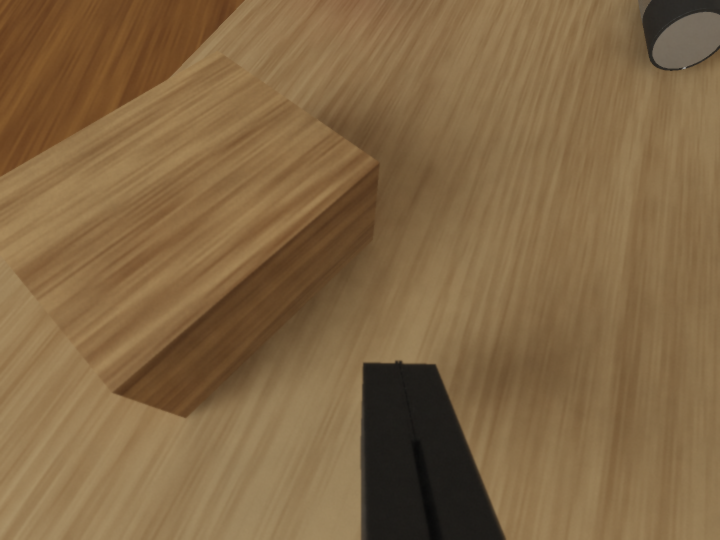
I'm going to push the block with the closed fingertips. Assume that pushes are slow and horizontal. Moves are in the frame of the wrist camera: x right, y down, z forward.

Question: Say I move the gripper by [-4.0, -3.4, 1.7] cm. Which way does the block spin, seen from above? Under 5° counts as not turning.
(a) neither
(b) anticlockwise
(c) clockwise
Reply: a

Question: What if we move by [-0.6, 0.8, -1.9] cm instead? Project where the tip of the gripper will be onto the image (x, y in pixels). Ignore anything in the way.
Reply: [375, 477]

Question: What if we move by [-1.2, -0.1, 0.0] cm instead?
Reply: [345, 397]

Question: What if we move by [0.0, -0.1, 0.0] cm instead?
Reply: [396, 396]

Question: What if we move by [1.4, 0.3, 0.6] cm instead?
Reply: [452, 403]

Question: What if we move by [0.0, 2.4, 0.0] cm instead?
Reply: [396, 504]
